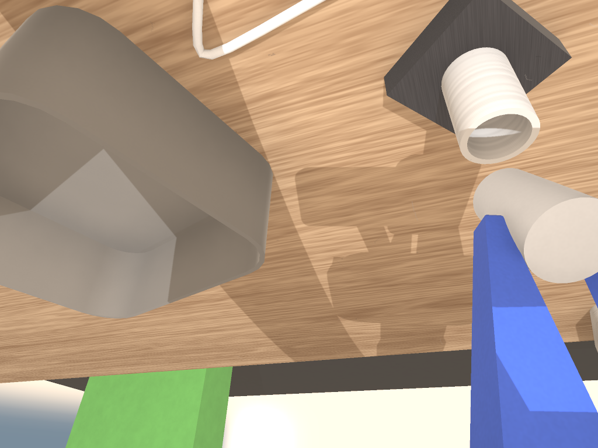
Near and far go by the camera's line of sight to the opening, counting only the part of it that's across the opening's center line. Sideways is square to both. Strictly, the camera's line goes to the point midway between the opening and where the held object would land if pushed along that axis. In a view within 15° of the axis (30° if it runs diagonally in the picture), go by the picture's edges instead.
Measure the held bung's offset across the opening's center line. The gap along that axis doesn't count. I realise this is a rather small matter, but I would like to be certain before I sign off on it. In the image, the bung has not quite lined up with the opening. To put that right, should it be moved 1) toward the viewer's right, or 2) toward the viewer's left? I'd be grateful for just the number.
1
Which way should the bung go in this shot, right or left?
It should go right.
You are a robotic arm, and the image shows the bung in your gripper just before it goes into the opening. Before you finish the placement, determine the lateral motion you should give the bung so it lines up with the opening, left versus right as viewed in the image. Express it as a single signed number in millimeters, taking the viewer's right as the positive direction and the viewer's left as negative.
+4.3 mm
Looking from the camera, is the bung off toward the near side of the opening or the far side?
Near side
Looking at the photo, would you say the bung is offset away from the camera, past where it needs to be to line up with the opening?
No
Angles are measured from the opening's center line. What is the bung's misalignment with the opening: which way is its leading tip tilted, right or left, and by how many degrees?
Left, 17.9 degrees
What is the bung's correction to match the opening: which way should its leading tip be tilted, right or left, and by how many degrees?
Right, 17.9 degrees
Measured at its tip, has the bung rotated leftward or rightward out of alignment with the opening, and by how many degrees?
Leftward, 17.9°
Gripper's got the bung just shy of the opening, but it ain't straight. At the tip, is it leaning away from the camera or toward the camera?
Away
